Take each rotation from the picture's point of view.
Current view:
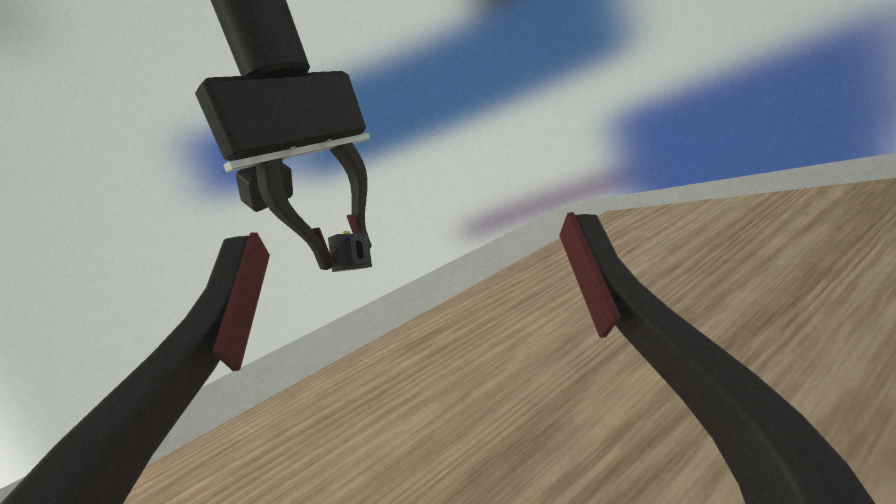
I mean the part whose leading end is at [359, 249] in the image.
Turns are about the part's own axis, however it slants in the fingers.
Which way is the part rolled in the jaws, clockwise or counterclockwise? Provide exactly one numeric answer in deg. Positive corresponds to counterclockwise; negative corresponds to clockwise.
-19
